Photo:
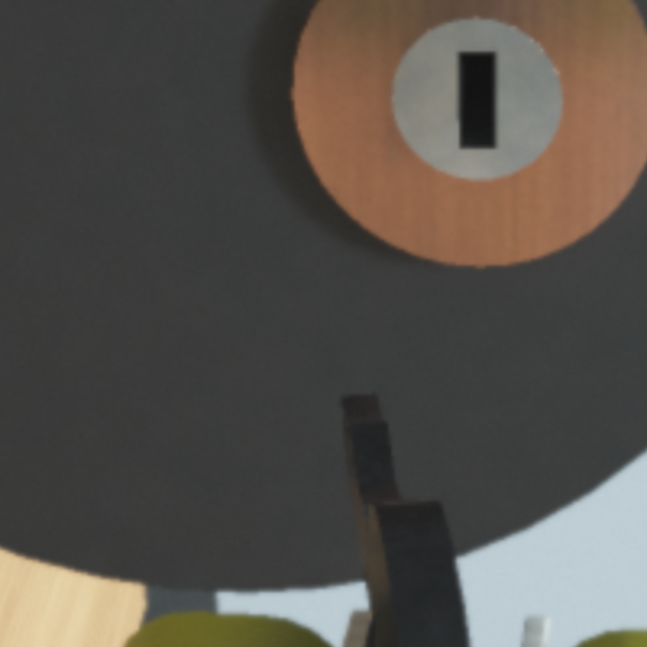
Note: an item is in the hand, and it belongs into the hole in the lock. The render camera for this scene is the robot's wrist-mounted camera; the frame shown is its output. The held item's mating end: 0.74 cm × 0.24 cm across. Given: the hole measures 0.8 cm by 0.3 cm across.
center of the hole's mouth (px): (477, 100)
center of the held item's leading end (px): (359, 408)
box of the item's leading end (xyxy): [341, 393, 377, 424]
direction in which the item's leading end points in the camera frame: [-0.23, -0.47, 0.85]
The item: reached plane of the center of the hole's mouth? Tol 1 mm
no
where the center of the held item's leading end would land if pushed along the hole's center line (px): (385, 247)
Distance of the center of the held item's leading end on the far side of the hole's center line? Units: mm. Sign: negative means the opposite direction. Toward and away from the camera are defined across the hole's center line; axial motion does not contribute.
14
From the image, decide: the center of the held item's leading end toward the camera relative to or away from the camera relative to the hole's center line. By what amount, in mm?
away, 14 mm
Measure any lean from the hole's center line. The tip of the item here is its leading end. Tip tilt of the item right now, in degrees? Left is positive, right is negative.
+9°
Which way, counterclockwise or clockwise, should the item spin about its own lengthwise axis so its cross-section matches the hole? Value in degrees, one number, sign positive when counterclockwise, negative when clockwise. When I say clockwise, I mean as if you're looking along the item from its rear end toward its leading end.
0
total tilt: 9°
